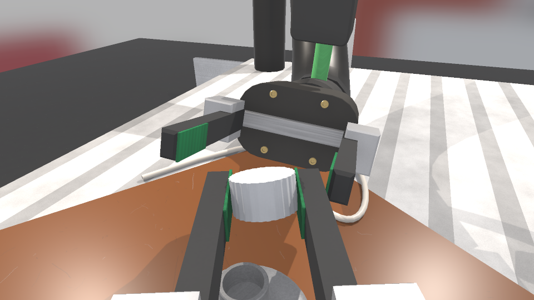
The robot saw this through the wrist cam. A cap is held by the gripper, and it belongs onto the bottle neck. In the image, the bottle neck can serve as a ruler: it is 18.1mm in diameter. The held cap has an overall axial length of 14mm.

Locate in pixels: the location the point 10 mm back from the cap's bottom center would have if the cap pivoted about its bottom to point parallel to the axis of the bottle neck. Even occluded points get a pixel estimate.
(265, 188)
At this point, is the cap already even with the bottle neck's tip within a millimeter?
no
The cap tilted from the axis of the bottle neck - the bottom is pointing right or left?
right
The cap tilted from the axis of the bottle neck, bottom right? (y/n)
yes
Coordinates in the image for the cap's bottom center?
(265, 209)
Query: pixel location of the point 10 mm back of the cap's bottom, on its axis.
(262, 184)
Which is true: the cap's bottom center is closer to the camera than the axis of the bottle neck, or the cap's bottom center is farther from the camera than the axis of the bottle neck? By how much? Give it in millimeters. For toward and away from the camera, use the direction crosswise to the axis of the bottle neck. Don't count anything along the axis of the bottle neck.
18.0 mm farther
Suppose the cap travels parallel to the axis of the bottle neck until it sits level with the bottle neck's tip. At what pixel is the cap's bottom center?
(266, 242)
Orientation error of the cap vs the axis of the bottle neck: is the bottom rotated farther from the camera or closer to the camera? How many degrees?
21° closer
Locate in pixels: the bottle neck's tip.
(243, 281)
